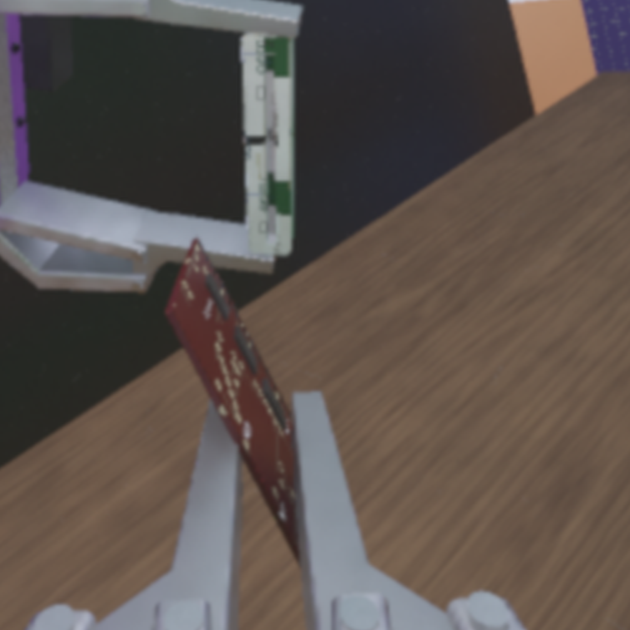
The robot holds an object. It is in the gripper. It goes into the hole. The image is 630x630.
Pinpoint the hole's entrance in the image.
(270, 154)

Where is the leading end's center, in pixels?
(265, 370)

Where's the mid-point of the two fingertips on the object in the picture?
(267, 443)

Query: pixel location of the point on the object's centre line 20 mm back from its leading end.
(266, 417)

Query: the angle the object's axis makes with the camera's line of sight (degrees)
27 degrees

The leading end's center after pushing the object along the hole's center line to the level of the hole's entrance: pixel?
(281, 201)

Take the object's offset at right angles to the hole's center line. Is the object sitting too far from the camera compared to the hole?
Yes

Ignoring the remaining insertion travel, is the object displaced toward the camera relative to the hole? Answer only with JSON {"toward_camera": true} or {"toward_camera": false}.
{"toward_camera": false}

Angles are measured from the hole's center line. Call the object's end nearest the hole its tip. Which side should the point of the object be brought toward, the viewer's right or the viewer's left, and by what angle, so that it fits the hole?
The viewer's right, 3°

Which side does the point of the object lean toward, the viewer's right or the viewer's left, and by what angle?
The viewer's left, 3°

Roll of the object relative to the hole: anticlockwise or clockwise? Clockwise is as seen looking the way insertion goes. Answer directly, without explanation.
anticlockwise

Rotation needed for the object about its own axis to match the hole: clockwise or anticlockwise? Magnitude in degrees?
clockwise, 28 degrees

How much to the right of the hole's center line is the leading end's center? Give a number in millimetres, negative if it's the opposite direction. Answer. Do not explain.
6.1

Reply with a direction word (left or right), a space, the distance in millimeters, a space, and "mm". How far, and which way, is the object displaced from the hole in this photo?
right 6.1 mm

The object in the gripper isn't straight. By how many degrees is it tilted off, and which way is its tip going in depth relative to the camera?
20°, tip away from the camera

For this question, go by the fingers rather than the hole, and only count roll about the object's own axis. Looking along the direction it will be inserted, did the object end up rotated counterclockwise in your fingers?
Yes

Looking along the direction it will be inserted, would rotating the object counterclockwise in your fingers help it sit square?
No

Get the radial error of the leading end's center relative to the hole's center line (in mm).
19.8 mm
